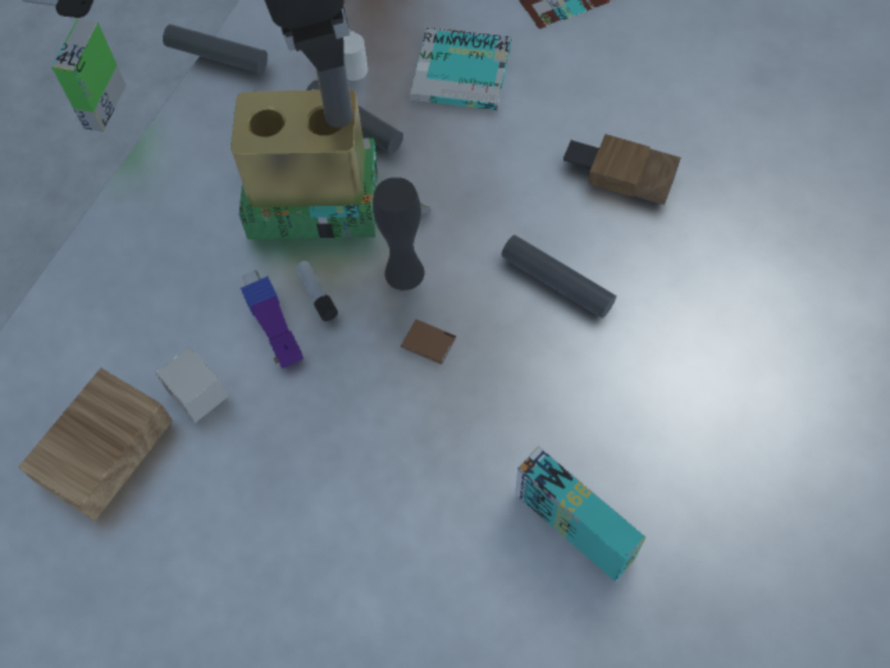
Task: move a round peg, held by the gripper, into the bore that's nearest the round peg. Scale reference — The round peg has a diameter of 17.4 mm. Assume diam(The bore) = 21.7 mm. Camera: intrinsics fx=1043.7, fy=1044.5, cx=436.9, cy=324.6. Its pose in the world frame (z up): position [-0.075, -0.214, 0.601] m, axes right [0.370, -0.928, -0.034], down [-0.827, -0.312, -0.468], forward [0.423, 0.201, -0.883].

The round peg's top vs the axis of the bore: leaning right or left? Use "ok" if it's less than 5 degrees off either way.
ok
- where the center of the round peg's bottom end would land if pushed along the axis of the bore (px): (339, 118)
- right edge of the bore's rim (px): (342, 117)

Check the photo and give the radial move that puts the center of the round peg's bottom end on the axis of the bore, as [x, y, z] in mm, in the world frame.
[-4.2, 7.8, 0.0]
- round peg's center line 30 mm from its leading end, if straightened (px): (333, 84)
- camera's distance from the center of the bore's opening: 66.7 cm

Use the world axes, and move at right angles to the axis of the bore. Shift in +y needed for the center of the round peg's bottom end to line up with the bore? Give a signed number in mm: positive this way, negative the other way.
+7.8

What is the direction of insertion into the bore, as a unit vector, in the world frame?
[0.00, 0.00, -1.00]
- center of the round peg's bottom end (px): (339, 116)
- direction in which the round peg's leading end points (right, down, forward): [0.03, 0.48, 0.88]

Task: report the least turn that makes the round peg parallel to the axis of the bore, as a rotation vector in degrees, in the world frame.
[0, -1, 0]
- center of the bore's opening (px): (325, 120)

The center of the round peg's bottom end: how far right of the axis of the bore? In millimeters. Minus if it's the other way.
+8.9
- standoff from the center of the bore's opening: 2.1 mm

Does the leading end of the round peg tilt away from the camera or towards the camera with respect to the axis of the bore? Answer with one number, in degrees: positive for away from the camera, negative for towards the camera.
-1

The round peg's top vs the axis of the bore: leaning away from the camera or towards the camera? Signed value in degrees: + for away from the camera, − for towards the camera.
+1
